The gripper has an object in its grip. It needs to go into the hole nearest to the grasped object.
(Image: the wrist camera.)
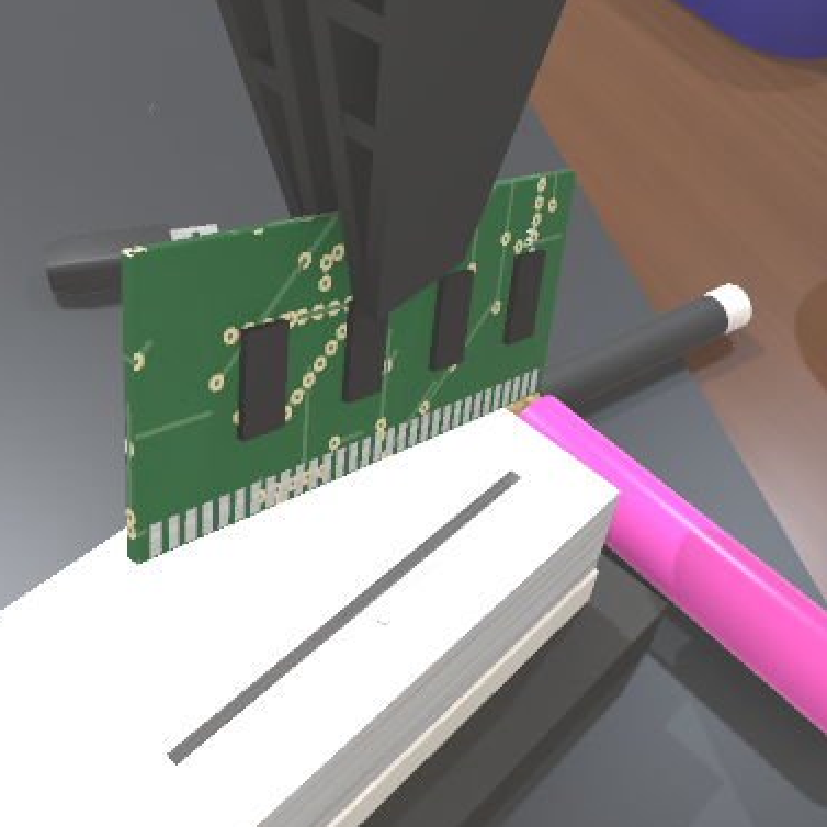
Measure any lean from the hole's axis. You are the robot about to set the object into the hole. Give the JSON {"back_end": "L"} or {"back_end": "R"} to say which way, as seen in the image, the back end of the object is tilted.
{"back_end": "R"}
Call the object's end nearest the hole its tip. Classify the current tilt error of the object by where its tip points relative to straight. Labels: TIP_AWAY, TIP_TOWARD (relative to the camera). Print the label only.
TIP_TOWARD
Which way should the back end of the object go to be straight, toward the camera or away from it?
Toward the camera, by 21°.
